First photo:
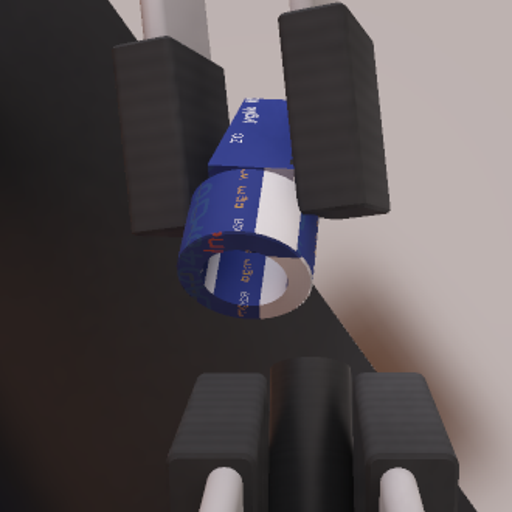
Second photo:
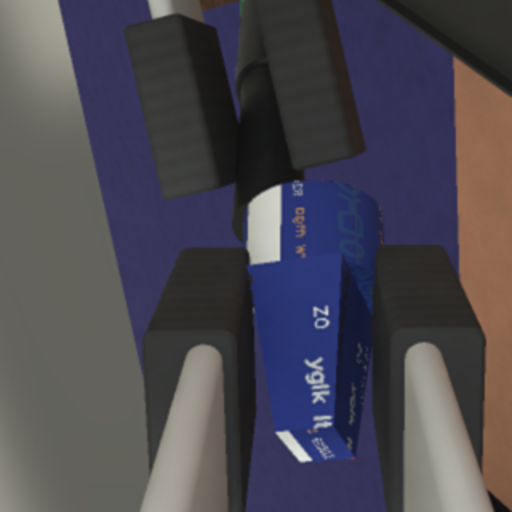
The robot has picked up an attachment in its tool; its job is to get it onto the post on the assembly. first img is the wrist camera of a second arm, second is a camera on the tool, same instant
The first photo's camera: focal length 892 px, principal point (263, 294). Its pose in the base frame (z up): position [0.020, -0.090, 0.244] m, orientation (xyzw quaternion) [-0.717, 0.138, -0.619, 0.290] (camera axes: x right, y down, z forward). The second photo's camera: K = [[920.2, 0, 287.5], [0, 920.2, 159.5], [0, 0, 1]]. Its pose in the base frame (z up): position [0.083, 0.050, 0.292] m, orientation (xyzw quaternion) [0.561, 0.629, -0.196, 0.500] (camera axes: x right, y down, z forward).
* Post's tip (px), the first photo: (310, 370)
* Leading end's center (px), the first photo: (244, 279)
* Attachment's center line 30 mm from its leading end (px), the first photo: (265, 141)
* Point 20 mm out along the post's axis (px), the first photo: (309, 251)
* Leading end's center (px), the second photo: (313, 218)
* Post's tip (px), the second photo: (269, 225)
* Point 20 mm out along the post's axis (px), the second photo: (267, 317)
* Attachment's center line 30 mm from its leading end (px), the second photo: (316, 416)
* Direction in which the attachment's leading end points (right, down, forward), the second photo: [0.00, -0.81, 0.59]
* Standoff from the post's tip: 11 mm
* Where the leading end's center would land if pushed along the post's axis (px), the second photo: (311, 170)
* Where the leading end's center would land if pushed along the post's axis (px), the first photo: (242, 349)

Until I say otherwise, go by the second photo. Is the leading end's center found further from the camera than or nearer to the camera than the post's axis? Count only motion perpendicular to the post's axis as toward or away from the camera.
Nearer

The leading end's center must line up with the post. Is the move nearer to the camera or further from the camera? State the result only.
Further

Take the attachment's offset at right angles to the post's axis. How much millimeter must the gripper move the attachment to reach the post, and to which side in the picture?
7 mm to the left

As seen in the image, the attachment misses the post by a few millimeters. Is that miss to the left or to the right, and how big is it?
To the right, 7 mm

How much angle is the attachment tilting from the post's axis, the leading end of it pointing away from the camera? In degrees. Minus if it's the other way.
-15

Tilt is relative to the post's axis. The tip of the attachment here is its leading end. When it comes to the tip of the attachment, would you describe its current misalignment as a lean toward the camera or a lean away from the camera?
Toward
